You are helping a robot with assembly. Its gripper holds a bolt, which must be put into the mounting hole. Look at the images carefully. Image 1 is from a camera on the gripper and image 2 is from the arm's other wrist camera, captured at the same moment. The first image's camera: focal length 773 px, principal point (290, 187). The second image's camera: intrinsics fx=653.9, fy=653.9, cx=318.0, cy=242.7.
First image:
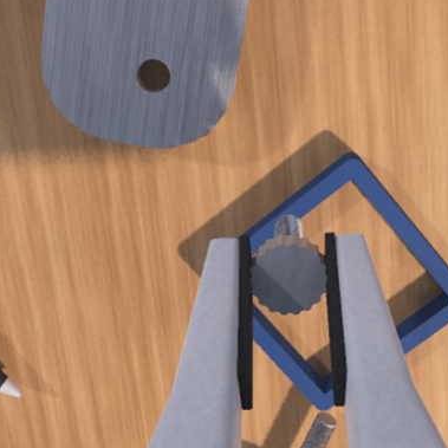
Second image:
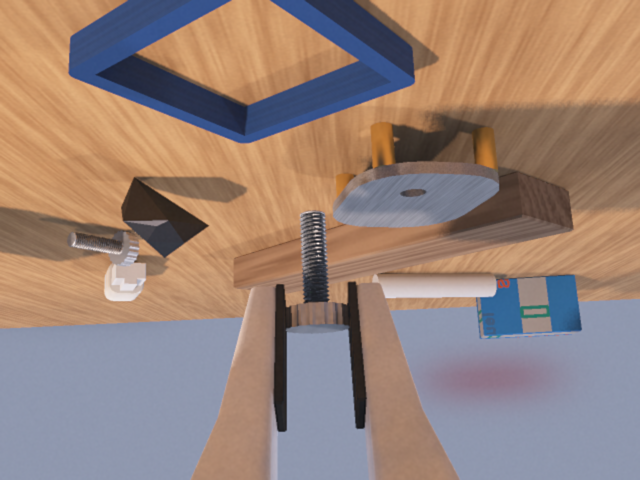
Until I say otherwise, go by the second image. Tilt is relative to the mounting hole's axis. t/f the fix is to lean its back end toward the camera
false
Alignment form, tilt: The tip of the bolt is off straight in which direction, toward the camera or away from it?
The tip is off straight by 2° away from the camera.
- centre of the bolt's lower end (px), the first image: (288, 226)
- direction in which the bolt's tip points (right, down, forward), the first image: [-0.01, -0.32, 0.95]
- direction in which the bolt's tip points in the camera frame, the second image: [-0.05, -0.96, 0.27]
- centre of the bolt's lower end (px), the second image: (312, 213)
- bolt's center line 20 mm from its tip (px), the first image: (288, 274)
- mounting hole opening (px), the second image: (413, 192)
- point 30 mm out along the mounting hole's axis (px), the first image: (120, 105)
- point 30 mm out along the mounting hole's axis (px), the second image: (423, 321)
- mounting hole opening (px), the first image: (153, 76)
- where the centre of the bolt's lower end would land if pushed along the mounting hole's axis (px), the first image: (287, 207)
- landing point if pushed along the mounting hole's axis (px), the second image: (310, 157)
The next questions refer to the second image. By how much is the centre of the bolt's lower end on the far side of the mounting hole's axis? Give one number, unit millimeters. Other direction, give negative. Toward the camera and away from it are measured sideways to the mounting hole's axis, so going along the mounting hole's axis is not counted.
-28.0
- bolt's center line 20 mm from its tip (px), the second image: (317, 318)
